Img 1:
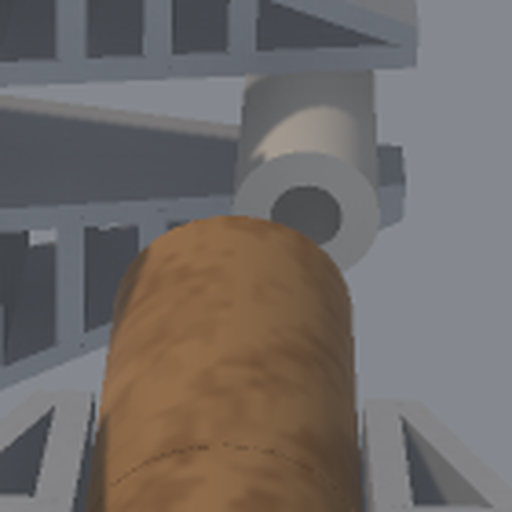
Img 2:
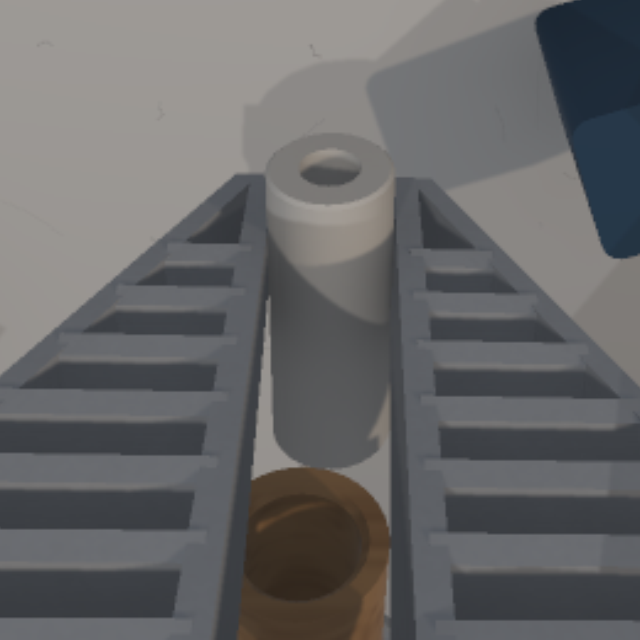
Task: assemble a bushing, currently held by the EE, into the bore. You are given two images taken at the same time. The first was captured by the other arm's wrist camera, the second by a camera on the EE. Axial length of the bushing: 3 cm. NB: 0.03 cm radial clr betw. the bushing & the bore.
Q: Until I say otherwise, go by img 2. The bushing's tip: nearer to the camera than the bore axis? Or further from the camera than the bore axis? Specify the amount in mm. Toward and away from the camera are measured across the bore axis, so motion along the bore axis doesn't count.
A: further, 5.1 mm

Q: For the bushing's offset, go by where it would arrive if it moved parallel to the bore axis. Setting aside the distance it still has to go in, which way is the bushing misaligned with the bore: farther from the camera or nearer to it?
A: Farther

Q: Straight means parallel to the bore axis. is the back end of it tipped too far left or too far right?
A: left

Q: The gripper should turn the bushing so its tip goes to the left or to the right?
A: So the tip goes to the left.

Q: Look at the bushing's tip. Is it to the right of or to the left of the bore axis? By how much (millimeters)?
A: right, 2.5 mm

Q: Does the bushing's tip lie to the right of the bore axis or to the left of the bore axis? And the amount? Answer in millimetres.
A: right, 2.5 mm

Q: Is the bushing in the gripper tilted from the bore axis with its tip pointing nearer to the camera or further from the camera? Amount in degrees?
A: nearer, 1.3°
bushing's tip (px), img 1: [306, 217]
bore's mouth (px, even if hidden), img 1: [233, 317]
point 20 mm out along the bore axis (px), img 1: [239, 174]
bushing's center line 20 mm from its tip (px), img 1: [309, 100]
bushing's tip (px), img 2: [331, 422]
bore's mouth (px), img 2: [300, 539]
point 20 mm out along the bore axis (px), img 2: [305, 383]
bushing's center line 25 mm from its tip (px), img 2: [330, 210]
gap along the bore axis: 9.8 mm
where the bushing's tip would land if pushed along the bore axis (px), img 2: [328, 495]
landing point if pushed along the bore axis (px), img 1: [307, 290]

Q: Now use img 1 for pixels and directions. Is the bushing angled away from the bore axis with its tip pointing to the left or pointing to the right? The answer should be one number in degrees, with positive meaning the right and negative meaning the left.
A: -1.2
